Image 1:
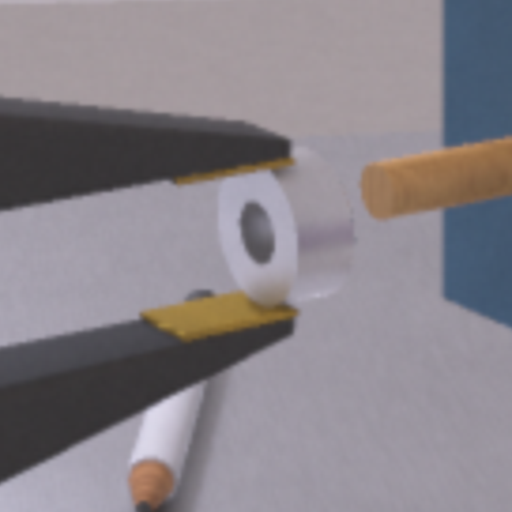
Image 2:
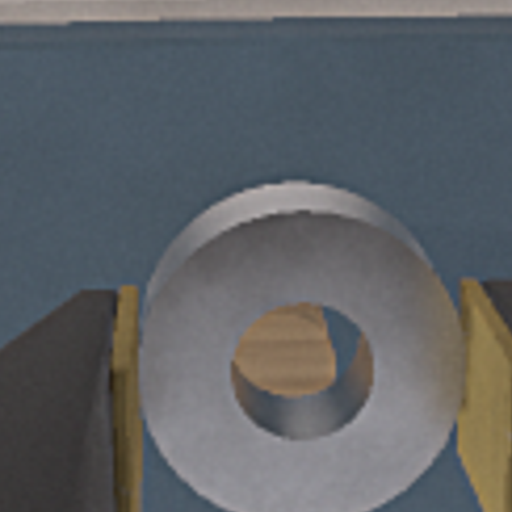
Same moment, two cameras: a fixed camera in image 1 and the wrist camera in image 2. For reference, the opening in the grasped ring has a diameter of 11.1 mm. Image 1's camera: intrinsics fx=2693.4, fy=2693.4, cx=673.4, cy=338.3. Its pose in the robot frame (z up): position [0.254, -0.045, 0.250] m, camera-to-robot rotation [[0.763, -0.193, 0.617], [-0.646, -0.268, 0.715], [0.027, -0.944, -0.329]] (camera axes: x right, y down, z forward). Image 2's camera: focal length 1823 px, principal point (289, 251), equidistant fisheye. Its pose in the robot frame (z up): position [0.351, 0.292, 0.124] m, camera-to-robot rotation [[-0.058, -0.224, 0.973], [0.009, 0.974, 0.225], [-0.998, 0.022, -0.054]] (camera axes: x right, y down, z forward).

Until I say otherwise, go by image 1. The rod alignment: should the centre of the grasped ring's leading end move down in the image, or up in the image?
up
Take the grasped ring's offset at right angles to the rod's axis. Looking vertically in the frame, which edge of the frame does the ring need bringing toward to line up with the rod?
The top edge
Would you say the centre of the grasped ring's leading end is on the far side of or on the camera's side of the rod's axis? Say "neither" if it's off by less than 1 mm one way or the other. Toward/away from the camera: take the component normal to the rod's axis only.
camera's side
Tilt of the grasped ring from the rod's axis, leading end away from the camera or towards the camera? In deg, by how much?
0 degrees
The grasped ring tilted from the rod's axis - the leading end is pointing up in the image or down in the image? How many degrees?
0 degrees
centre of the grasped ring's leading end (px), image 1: (314, 221)
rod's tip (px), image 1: (376, 191)
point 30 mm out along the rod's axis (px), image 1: (231, 219)
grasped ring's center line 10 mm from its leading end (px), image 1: (264, 231)
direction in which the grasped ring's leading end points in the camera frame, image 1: [0.76, -0.19, 0.62]
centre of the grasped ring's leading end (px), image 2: (293, 332)
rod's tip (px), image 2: (280, 367)
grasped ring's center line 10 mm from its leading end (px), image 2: (301, 366)
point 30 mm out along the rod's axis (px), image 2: (300, 476)
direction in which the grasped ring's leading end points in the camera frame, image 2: [-0.06, -0.22, 0.97]
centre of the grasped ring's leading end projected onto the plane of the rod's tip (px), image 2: (281, 278)
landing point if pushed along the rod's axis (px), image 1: (404, 204)
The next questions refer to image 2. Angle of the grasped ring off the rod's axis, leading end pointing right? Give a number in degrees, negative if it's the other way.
0
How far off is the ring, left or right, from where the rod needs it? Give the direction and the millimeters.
1.8 mm right
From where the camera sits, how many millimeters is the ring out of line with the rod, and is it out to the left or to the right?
1.8 mm, to the right
